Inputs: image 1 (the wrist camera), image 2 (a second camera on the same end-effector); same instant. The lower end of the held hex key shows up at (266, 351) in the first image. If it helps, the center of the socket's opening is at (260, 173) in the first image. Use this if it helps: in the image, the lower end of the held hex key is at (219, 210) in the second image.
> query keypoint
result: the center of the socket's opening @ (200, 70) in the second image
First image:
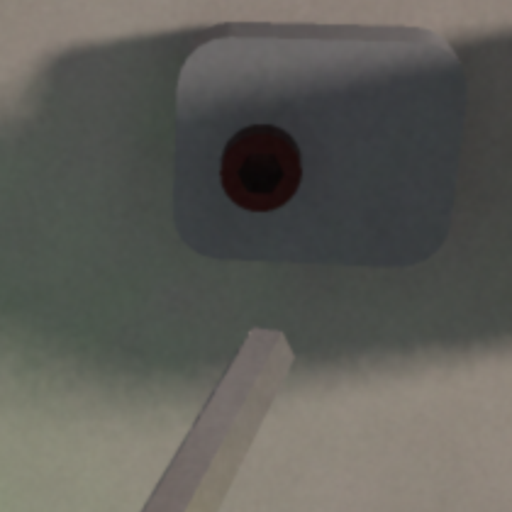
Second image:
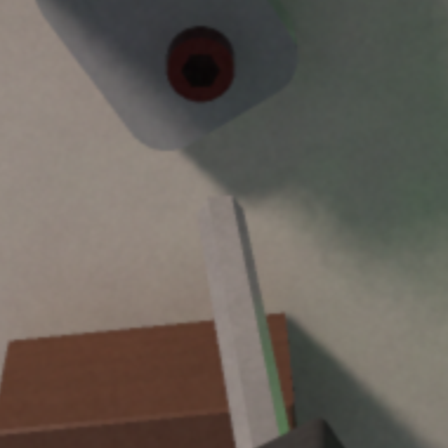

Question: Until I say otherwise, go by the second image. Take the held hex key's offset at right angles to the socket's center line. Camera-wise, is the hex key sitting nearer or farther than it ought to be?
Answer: nearer
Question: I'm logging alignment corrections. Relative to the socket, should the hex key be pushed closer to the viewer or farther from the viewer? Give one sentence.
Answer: It should be pushed farther from the viewer.
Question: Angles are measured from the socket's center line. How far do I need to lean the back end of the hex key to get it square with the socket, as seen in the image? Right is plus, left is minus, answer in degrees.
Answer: -6°
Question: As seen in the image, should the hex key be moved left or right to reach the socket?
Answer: Left
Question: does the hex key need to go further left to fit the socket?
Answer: yes
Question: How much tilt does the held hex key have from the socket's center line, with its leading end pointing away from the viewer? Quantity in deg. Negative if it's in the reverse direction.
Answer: -10
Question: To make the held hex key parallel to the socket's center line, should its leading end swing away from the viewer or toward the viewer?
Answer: Away
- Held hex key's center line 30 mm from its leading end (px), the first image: (189, 492)
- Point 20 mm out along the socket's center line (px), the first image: (259, 224)
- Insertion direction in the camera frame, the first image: [0.14, -0.44, 0.89]
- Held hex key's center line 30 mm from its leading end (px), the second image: (253, 388)
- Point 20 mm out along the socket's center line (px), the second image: (201, 129)
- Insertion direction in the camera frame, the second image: [-0.03, -0.58, 0.81]
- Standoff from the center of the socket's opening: 4.82 cm
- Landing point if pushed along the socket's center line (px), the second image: (215, 52)
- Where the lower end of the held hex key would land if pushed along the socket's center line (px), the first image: (268, 199)
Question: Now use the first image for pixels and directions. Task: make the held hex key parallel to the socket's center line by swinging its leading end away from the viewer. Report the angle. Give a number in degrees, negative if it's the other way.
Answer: -1
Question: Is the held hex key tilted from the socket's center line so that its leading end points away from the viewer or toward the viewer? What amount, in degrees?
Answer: Away, 1°
